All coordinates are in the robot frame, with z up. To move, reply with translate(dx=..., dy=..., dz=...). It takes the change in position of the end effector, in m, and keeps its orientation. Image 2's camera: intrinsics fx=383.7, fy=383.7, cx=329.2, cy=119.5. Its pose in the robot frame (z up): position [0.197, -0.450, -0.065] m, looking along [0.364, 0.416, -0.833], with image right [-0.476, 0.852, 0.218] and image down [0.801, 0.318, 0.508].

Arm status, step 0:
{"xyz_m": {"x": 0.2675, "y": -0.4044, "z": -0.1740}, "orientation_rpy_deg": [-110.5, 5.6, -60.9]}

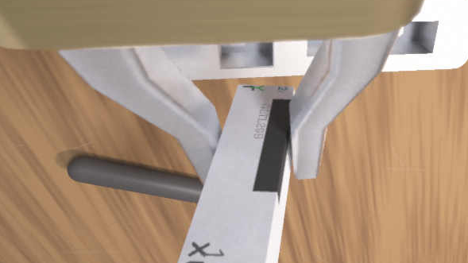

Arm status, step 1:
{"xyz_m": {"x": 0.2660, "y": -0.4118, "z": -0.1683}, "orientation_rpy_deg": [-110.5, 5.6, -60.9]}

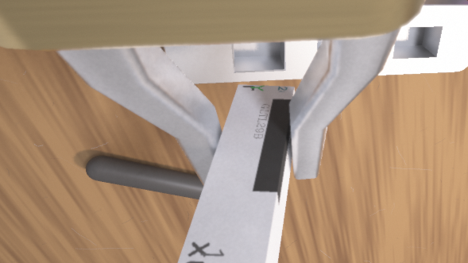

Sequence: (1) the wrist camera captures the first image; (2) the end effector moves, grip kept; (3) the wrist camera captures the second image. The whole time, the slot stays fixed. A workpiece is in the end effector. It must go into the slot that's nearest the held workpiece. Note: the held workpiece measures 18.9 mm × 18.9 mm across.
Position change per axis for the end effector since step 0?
{"x": -0.0015, "y": -0.0074, "z": 0.0057}
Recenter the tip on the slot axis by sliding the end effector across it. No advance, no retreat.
translate(dx=-0.0021, dy=-0.0010, dz=0.0000)
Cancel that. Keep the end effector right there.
translate(dx=0.0000, dy=0.0000, dz=0.0000)
